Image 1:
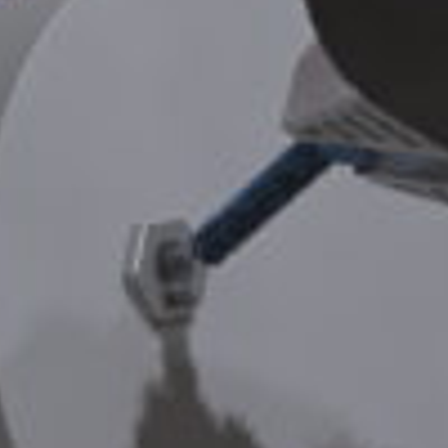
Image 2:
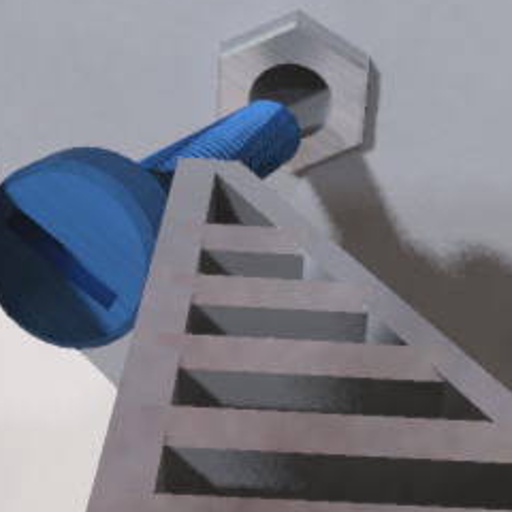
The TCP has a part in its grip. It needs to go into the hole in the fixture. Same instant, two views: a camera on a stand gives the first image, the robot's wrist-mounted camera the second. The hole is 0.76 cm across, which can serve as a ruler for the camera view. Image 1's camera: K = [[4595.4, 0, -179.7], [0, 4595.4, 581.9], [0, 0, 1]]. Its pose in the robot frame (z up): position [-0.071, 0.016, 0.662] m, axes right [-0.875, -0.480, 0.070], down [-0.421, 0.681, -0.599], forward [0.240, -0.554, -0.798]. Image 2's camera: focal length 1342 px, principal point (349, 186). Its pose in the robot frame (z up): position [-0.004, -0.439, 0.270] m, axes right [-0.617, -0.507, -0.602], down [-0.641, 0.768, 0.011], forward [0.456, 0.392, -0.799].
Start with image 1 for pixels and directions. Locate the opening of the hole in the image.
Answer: (174, 265)
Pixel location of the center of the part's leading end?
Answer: (205, 249)
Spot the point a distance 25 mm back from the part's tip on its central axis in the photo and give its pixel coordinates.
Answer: (303, 162)
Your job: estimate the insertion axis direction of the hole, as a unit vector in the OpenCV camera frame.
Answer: [-0.62, 0.10, 0.78]
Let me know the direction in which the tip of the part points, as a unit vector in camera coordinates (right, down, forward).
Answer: [-0.46, 0.41, 0.78]
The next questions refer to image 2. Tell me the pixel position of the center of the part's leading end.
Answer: (268, 133)
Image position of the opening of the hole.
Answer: (290, 102)
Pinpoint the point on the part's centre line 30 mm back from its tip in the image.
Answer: (122, 222)
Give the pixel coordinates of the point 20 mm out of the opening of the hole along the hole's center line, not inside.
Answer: (268, 217)
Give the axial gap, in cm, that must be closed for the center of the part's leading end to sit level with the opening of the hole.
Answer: 0.76 cm
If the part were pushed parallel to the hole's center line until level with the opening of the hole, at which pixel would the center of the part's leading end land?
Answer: (277, 94)
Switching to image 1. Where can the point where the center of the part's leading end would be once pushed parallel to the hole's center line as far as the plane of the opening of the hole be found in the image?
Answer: (168, 258)
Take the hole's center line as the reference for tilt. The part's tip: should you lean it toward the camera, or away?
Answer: toward
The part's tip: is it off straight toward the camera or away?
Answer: Away, by 3.4°.
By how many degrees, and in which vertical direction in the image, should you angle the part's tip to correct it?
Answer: 19.6° up
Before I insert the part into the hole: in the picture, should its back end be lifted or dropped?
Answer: Dropped
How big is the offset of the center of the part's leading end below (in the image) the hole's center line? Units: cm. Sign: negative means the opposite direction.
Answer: -0.12
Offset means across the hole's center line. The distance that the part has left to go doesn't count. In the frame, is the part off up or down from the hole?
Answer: up
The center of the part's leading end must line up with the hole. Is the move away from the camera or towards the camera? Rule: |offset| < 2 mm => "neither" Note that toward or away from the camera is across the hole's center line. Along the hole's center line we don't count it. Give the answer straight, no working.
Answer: neither
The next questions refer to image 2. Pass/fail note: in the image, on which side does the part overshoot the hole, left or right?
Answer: Left
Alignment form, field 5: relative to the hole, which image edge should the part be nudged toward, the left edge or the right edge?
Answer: Right edge
